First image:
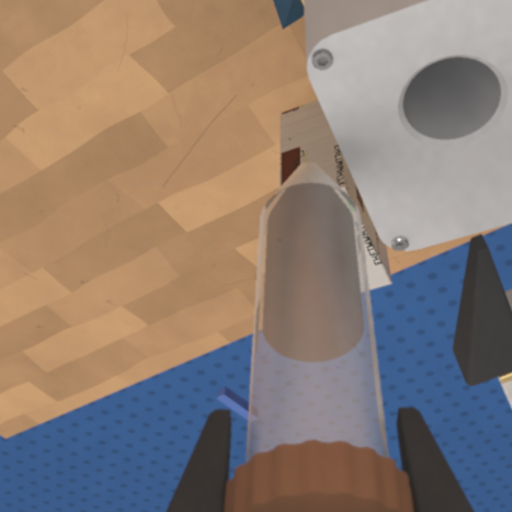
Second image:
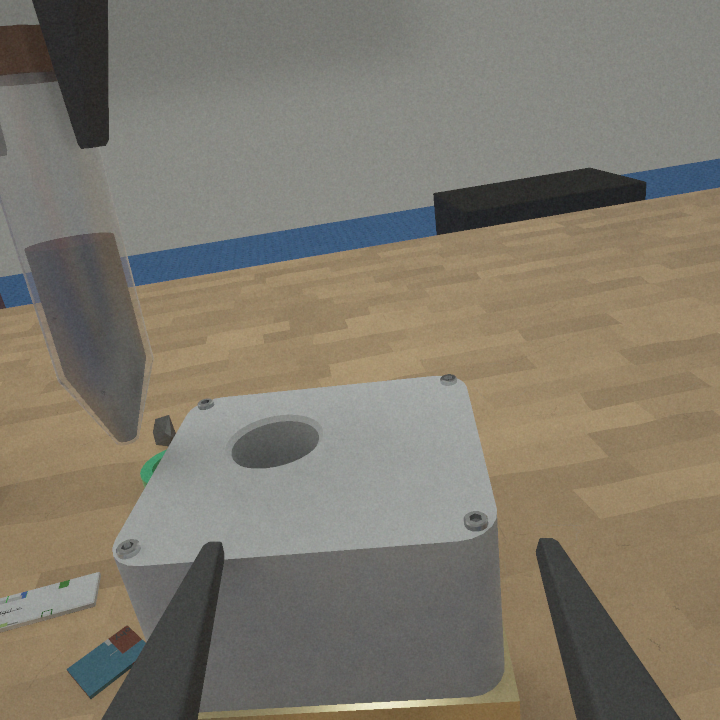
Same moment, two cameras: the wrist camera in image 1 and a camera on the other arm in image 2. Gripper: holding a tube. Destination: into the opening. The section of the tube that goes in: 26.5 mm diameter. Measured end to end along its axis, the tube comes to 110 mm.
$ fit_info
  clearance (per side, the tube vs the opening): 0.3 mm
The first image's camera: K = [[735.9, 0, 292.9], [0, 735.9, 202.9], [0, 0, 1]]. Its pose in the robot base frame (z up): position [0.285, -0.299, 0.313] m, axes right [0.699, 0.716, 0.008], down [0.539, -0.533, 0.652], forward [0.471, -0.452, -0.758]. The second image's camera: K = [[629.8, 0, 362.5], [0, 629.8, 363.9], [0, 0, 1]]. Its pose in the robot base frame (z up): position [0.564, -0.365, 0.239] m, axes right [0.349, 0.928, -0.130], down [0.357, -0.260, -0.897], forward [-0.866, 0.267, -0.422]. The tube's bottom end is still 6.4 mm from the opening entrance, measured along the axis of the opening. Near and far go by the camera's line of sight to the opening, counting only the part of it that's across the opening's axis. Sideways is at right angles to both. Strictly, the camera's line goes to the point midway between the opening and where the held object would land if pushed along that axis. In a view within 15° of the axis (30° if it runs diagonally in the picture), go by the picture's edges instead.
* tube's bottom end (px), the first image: (308, 171)
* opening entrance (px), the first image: (452, 103)
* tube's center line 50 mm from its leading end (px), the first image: (312, 294)
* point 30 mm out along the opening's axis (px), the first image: (473, 170)
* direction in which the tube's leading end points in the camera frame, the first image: [0.00, -0.61, 0.79]
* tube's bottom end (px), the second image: (127, 439)
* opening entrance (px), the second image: (274, 439)
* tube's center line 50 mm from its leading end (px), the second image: (81, 279)
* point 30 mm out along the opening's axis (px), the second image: (254, 350)
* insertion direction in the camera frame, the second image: [0.13, 0.90, 0.42]
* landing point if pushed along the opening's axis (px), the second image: (133, 457)
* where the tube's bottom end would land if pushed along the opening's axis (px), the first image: (308, 157)
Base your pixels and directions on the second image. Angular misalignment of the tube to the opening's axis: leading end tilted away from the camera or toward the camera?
toward
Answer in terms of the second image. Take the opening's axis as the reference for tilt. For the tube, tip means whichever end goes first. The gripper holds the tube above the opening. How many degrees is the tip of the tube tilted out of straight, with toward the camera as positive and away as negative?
+3°
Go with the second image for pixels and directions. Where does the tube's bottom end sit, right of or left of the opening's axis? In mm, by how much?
left, 41 mm
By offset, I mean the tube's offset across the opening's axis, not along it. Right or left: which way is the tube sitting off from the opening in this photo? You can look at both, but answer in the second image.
left
